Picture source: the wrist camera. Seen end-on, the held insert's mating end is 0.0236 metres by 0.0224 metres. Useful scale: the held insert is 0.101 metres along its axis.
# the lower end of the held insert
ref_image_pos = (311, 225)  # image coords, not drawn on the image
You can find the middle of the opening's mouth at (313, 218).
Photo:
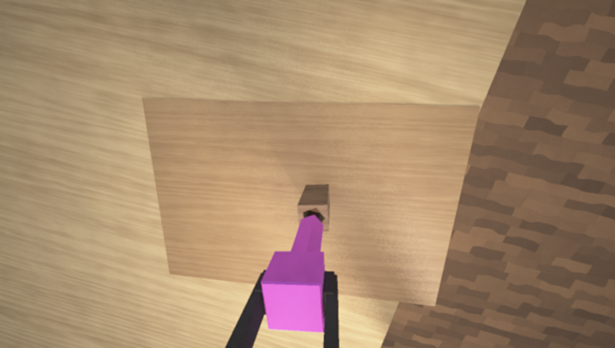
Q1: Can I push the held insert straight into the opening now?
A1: Yes. It's lined up and straight, so push it straight in.
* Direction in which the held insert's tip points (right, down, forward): [0.12, -0.25, 0.96]
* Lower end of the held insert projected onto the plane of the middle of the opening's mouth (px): (313, 218)
